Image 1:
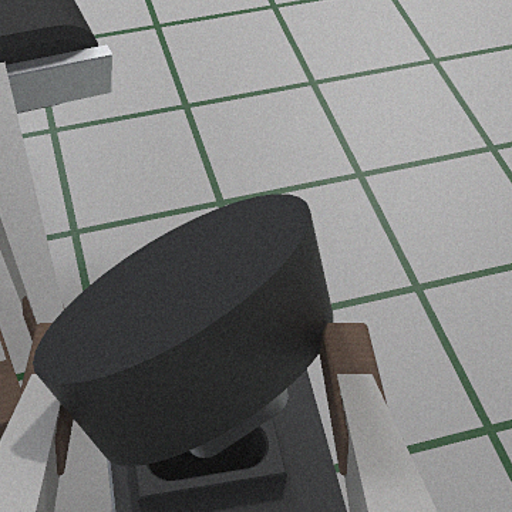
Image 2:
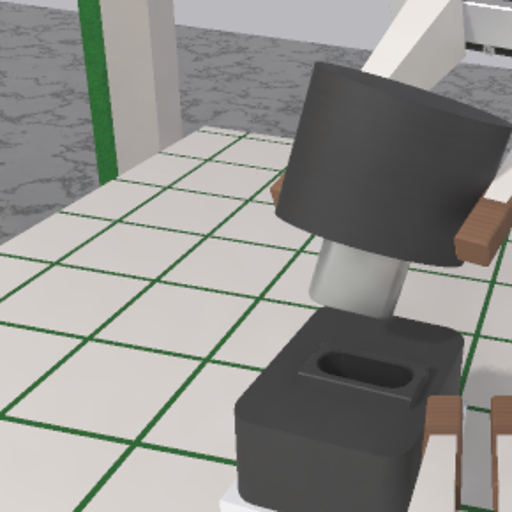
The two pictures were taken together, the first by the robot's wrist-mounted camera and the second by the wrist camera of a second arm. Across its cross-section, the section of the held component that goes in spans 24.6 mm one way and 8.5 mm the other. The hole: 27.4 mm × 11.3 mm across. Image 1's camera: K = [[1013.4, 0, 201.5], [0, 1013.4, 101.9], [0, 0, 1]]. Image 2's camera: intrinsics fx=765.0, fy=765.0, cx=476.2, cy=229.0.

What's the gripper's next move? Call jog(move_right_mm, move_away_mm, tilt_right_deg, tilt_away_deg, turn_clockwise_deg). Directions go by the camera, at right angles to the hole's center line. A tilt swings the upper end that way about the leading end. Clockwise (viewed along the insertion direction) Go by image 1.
jog(-6.8, 2.2, 10, 10, 19)

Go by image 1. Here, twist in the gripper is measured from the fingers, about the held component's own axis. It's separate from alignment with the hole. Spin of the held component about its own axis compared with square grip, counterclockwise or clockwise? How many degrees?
30.1° counterclockwise
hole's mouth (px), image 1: (207, 450)
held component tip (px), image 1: (237, 418)
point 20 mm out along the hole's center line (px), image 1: (205, 402)
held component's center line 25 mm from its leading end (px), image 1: (216, 372)
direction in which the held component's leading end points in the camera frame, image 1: [0.20, 0.60, 0.78]
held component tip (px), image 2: (350, 304)
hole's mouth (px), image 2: (365, 368)
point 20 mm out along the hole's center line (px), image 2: (367, 308)
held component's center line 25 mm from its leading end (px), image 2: (375, 225)
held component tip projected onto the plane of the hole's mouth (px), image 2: (348, 357)
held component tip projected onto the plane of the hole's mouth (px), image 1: (237, 459)
